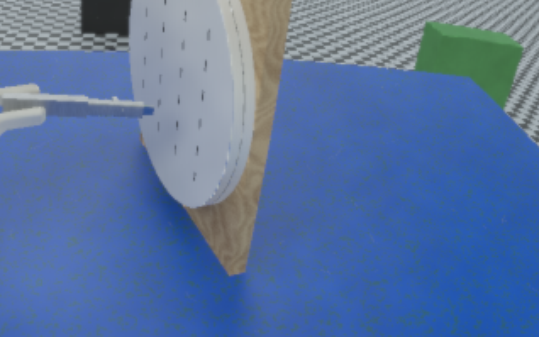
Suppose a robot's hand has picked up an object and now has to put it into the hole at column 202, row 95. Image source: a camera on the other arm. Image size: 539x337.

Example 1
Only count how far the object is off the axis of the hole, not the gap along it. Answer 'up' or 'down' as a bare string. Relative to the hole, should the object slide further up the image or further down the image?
up
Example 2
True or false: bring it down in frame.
False
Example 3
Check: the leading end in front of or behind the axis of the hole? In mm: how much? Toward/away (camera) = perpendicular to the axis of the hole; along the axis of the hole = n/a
Behind, 12.7 mm
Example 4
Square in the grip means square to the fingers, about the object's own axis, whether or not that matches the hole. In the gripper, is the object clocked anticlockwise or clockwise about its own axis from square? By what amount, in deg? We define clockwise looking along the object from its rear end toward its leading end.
Can't tell exactly from this view: somewhere between 3 deg anticlockwise and 76 deg anticlockwise. A closer look or another angle would help.
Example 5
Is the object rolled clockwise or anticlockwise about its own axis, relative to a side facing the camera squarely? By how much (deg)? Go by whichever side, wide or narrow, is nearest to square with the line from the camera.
Unclear from this view: probably between 41 deg clockwise and 32 deg anticlockwise. I'd look again from closer, or from another side.
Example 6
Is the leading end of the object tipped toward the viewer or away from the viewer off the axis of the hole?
Toward
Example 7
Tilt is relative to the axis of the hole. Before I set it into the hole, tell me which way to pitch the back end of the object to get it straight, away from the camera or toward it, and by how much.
Toward the camera by 9°
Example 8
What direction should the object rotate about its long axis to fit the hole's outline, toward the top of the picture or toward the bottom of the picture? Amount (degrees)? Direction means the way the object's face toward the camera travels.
Can't tell exactly from this view: somewhere between 29 deg up and 45 deg down. I'd look again from closer, or from another side.
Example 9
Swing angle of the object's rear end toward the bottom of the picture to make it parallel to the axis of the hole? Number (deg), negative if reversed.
10
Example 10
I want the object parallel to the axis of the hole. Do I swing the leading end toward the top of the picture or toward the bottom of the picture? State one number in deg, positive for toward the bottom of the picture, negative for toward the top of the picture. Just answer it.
-10
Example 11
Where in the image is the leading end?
(153, 110)
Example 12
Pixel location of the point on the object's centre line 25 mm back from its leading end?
(100, 107)
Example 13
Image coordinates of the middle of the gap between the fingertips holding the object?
(41, 103)
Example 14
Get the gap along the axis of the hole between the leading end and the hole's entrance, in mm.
20.1 mm
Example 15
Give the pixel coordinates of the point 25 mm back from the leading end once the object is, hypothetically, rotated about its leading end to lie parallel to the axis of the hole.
(102, 117)
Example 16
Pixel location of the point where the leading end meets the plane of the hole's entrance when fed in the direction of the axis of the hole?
(193, 105)
